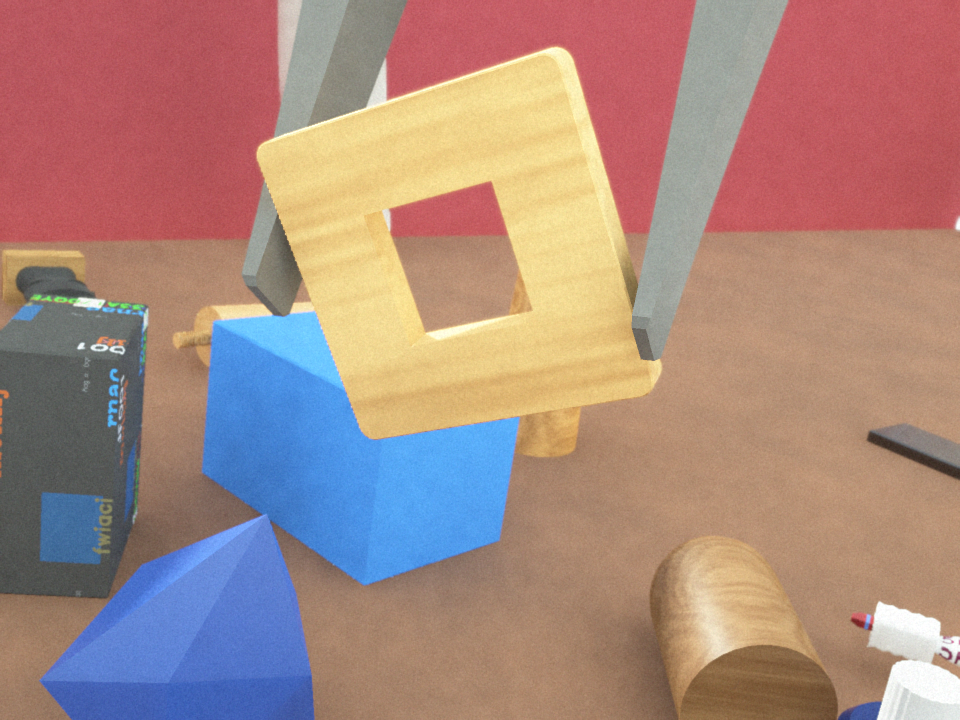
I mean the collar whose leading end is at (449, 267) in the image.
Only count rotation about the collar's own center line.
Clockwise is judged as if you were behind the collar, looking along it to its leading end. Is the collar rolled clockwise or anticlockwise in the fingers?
Clockwise
